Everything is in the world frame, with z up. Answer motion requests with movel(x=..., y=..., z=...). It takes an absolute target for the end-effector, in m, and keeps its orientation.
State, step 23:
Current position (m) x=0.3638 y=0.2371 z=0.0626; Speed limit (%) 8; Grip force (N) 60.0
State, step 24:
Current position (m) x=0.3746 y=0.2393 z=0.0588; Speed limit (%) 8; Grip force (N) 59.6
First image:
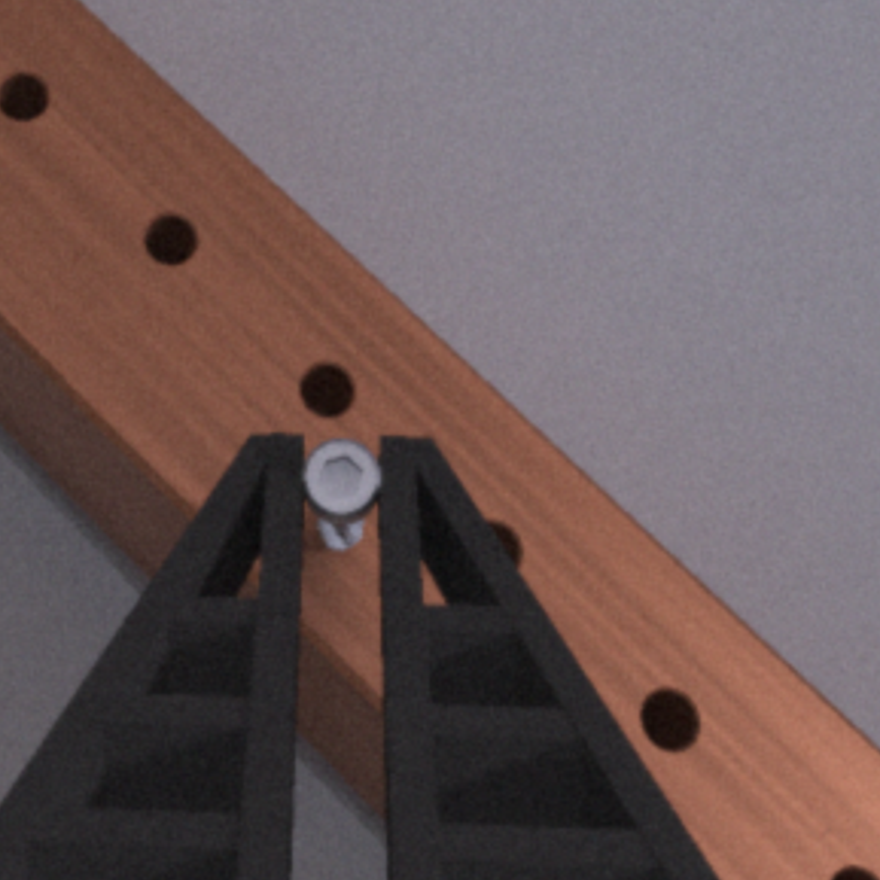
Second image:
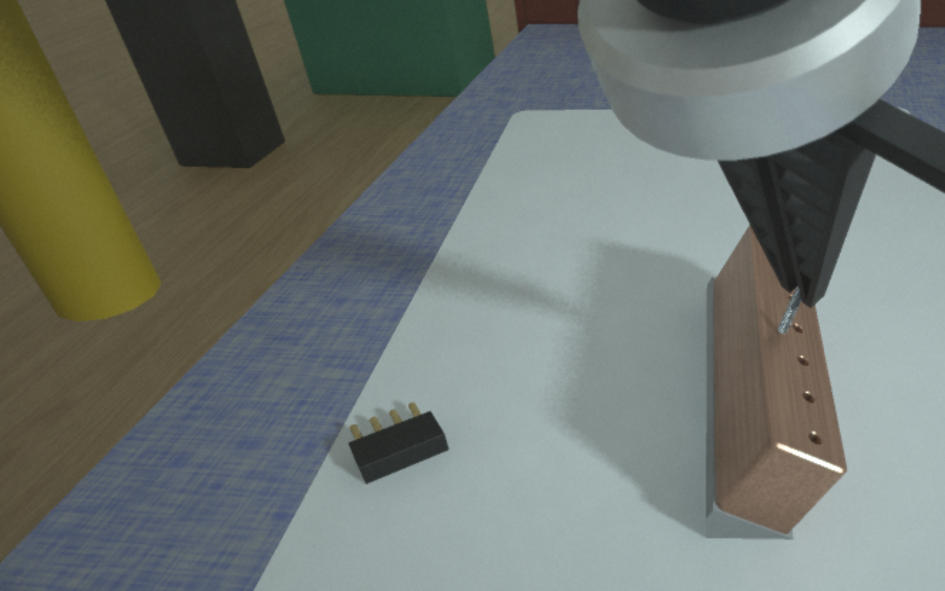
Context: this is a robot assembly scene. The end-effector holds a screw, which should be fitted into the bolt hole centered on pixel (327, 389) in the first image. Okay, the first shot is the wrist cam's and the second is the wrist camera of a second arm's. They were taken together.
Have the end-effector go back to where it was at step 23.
movel(x=0.3638, y=0.2371, z=0.0626)
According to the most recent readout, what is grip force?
59.6 N
